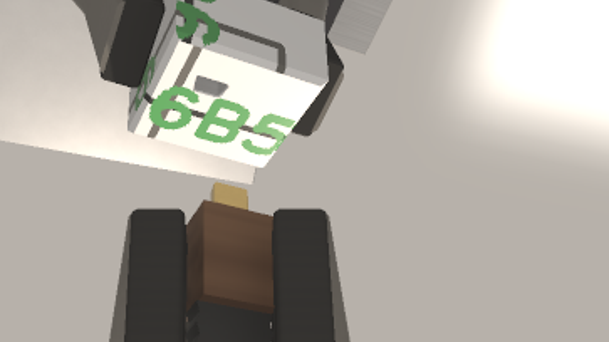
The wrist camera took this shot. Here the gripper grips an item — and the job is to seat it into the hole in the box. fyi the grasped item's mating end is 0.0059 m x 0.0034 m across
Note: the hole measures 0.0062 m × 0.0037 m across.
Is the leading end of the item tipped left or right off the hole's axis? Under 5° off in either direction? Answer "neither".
neither
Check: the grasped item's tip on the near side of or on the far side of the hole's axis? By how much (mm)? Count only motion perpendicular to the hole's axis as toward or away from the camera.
6.4 mm to the near side
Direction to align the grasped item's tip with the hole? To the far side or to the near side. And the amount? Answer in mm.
6.4 mm to the far side
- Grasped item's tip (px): (227, 191)
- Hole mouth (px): (209, 87)
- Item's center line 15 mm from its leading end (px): (228, 270)
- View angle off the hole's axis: 47°
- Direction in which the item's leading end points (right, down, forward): [-0.03, -0.90, 0.44]
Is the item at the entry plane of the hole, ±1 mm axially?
No
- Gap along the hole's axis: 28.0 mm
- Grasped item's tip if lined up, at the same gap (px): (208, 213)
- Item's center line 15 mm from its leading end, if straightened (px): (228, 270)
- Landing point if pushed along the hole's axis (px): (226, 62)
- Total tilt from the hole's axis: 0°
